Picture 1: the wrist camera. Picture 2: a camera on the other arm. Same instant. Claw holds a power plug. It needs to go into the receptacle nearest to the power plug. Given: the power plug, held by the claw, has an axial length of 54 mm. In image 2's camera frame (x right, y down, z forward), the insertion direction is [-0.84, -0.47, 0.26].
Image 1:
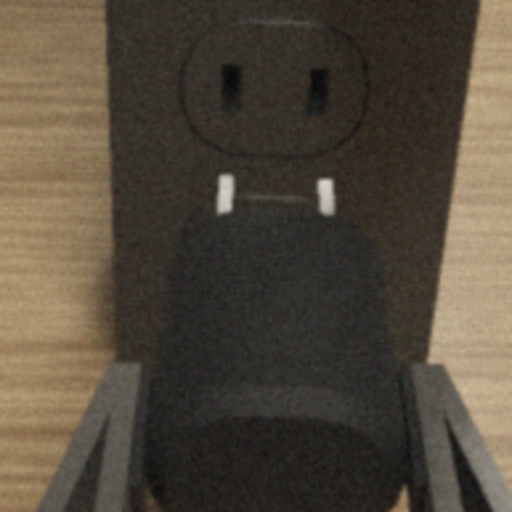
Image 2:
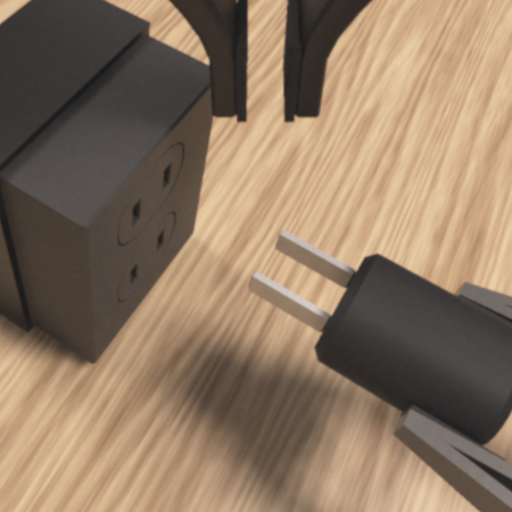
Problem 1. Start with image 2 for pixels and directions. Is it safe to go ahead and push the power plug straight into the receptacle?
Yes. It's lined up and straight, so slide it straight in.
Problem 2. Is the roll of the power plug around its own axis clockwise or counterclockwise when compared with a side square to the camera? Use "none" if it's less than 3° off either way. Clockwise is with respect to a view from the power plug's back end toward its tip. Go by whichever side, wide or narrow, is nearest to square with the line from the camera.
Clockwise
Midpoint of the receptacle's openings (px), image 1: (274, 91)
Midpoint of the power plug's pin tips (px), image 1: (274, 198)
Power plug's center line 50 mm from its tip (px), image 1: (276, 456)
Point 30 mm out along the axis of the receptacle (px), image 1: (276, 198)
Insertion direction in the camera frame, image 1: [0.00, -0.63, 0.78]
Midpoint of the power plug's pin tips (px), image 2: (264, 259)
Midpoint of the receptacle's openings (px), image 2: (152, 194)
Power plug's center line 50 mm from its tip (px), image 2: (482, 383)
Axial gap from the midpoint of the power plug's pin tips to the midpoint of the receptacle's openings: 30.0 mm
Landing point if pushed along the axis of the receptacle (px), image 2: (151, 194)
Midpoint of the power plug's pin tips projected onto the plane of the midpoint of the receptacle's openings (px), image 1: (273, 90)
